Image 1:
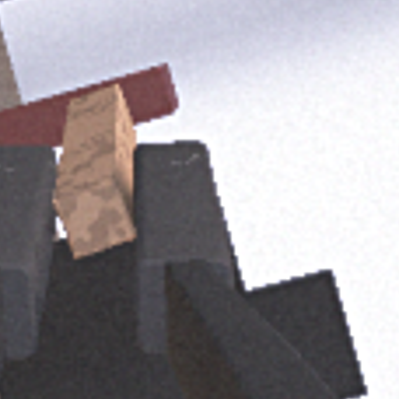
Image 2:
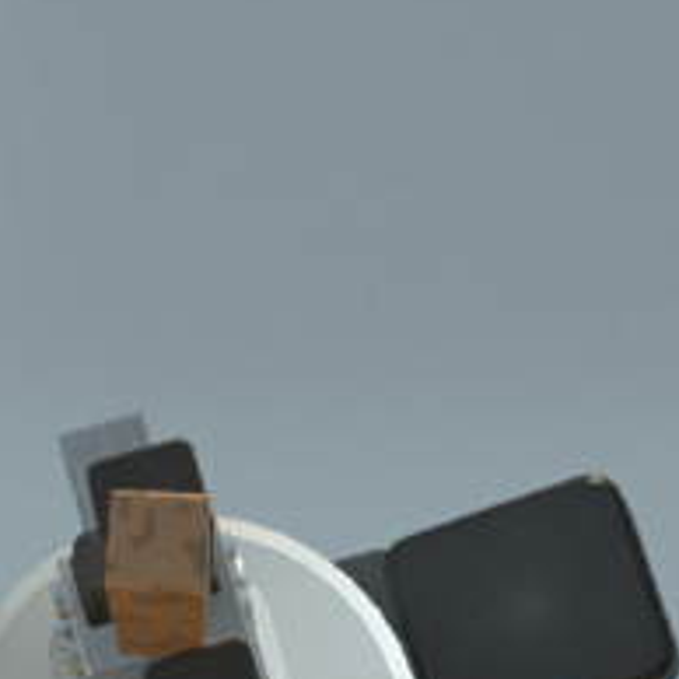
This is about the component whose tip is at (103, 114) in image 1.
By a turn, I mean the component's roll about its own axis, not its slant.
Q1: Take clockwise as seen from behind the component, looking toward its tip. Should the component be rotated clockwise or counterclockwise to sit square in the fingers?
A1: clockwise
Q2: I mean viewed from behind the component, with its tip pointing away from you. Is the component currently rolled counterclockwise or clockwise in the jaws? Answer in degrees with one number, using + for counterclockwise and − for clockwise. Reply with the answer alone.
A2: +19
